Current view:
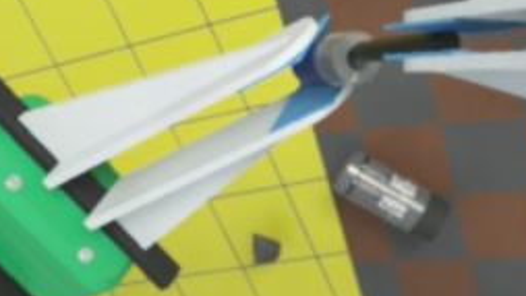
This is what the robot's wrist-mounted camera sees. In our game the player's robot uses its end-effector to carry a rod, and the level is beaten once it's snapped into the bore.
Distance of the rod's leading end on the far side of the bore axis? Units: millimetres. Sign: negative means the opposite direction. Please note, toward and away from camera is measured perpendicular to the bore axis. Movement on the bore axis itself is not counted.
-2

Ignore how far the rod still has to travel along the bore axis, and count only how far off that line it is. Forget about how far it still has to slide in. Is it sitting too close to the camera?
Yes

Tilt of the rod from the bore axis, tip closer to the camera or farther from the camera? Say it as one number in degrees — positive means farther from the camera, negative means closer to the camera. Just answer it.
1

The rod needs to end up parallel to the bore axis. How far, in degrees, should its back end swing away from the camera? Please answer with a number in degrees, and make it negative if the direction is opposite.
1

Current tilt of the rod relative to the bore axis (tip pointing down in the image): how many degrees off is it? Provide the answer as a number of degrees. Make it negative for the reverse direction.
1
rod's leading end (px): (361, 52)
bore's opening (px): (357, 58)
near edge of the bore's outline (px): (347, 59)
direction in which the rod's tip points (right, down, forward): [-0.51, 0.01, 0.86]
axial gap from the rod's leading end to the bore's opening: 5 mm
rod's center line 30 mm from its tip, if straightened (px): (430, 47)
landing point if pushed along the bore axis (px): (352, 53)
